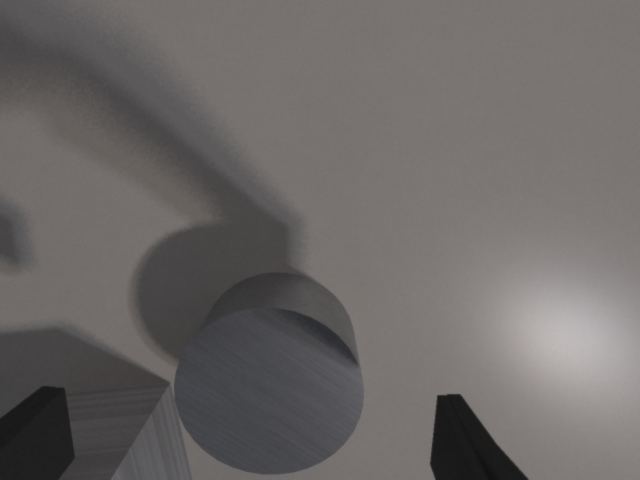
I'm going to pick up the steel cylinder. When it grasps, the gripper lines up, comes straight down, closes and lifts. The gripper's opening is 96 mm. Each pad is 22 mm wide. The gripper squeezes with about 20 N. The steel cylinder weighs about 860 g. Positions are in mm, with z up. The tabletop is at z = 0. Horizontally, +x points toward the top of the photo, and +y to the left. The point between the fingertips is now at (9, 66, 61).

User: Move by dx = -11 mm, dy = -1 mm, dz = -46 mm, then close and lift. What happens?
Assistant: It's held firmly, and lifts cleanly.
